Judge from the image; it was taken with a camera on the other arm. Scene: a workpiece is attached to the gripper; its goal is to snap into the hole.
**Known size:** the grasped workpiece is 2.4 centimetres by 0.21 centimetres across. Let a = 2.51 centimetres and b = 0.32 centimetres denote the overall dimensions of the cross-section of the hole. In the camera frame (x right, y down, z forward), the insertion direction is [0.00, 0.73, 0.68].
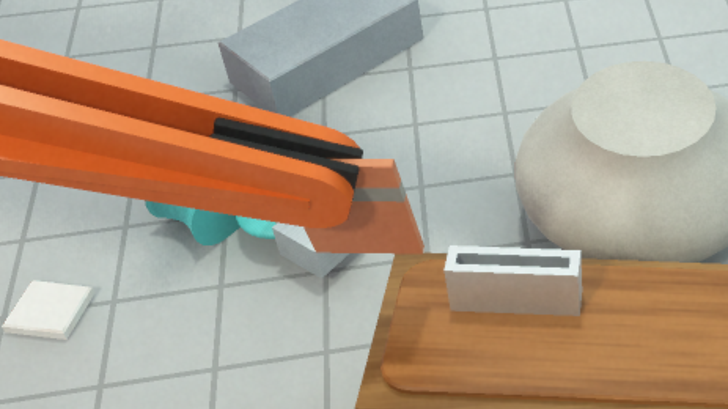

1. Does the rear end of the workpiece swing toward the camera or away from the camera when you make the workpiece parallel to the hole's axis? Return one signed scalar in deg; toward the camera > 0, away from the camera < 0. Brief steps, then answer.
Bottom at [370, 249]
10 mm back along its center line: [359, 224]
If it were straight, that would be at [363, 218]
The difference has a component of 4.6 px toward the camera
At about 3.32 px/mm, that's 4.6 / 3.32 = 1.4 mm
Its rear end leans asin(1.4 / 10) = 8° that way, so its bottom points away from the camera
Answer: -8
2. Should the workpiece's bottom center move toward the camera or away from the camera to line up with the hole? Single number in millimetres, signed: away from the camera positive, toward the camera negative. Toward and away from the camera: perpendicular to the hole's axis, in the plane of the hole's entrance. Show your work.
Bottom at [370, 249], hole at [512, 260]
Gap along the axis ≈ 1.4 mm
Pushed straight in, it lands at [371, 253]
Its miss has a component of 30.6 px away from the camera
Scale that way ≈ 3.35 px/mm
Offset = 30.6 / 3.35 = 9.1 mm
Answer: -9.1
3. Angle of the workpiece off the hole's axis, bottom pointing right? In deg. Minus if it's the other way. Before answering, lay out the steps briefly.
Bottom at [370, 249]
10 mm back along its center line: [359, 224]
If it were straight, that would be at [363, 218]
The difference has a component of 4.4 px left
At about 4.78 px/mm, that's 4.4 / 4.78 = 0.9 mm
Its rear end leans asin(0.9 / 10) = 5° that way, so its bottom points right
Answer: 5
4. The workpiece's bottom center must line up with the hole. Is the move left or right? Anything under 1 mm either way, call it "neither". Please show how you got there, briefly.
Bottom at [370, 249], hole at [512, 260]
Gap along the axis ≈ 1.4 mm
Pushed straight in, it lands at [371, 253]
Its miss has a component of 138.8 px left
Scale that way ≈ 4.6 px/mm
Offset = 138.8 / 4.6 = 30.2 mm
Answer: Right
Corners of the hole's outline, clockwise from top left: [457, 252], [570, 257], [569, 268], [455, 263]
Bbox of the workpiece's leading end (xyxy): [316, 245, 424, 254]
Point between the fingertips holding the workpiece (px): [355, 186]
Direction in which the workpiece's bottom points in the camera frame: [0.06, 0.62, 0.79]
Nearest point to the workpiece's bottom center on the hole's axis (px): [512, 256]
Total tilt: 9°
